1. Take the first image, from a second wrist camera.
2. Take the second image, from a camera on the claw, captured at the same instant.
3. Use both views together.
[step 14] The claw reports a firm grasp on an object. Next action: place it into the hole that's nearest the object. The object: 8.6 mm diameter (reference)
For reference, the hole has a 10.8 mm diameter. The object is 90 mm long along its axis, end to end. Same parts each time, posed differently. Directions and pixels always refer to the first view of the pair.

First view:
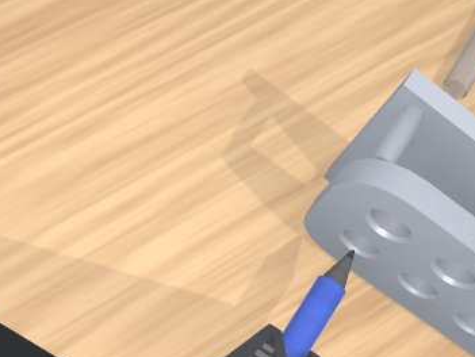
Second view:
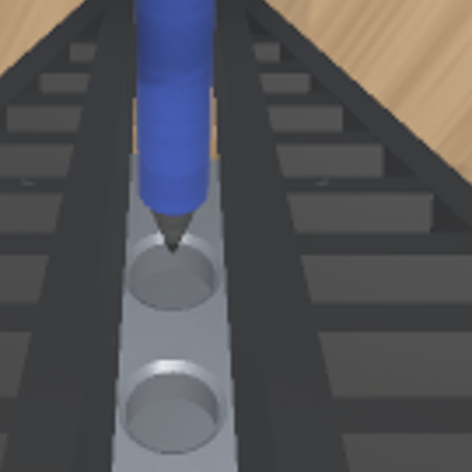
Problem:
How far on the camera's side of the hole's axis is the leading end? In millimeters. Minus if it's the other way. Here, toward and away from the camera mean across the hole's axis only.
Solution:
-2.2
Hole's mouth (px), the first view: [358, 244]
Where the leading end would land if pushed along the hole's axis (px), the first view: [355, 246]

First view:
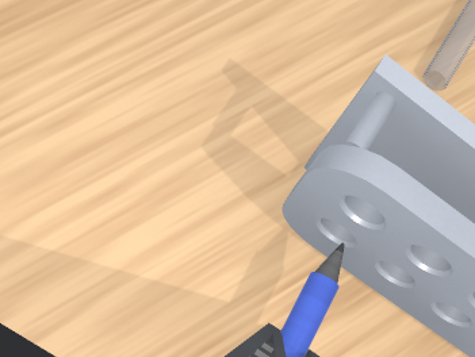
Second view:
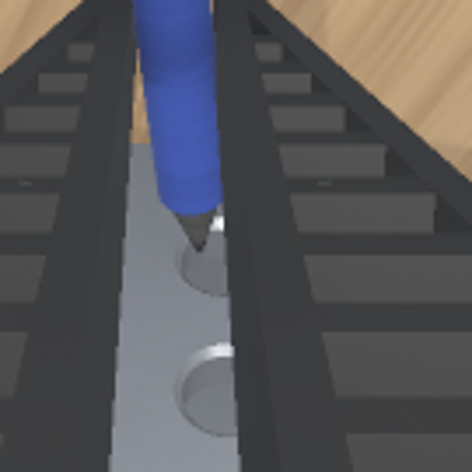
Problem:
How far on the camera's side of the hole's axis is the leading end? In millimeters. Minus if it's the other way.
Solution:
-0.5
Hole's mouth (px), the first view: [336, 233]
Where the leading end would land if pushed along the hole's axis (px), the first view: [345, 239]
